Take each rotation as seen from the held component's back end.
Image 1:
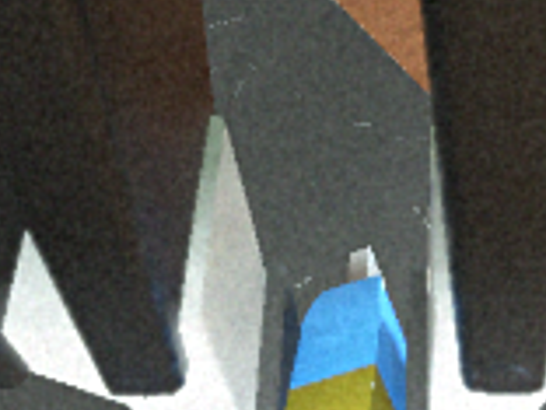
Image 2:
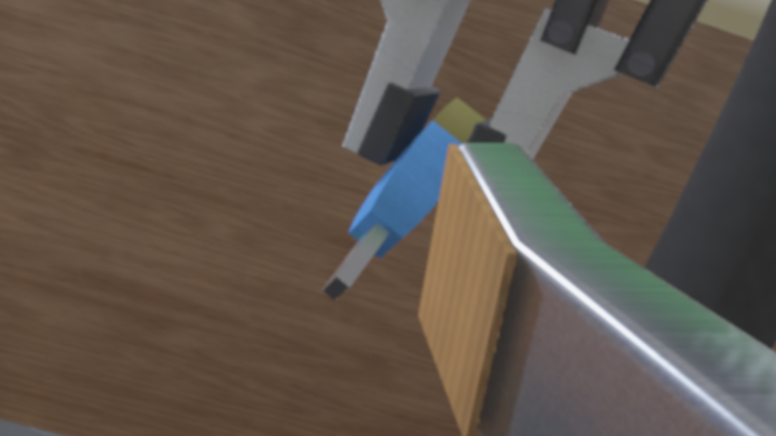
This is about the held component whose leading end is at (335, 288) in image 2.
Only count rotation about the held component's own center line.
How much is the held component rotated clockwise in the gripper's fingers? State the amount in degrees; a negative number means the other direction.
-19
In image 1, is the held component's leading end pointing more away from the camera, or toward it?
away
